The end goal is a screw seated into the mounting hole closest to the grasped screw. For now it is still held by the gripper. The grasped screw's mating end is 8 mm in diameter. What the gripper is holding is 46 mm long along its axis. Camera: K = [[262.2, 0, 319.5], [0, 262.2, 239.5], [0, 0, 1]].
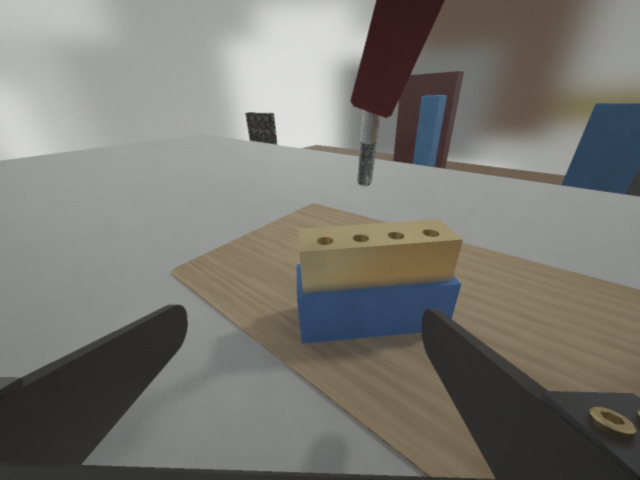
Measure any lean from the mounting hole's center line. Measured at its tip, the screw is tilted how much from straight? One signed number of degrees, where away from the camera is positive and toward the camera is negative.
+14°
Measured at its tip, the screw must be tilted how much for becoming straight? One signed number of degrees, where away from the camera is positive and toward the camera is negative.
-14°
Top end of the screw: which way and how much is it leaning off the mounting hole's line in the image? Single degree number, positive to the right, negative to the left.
3°
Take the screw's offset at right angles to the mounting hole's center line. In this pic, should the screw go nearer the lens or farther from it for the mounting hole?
Nearer
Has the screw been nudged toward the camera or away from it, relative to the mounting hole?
Away from it
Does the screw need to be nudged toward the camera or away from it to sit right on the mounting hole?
Toward it
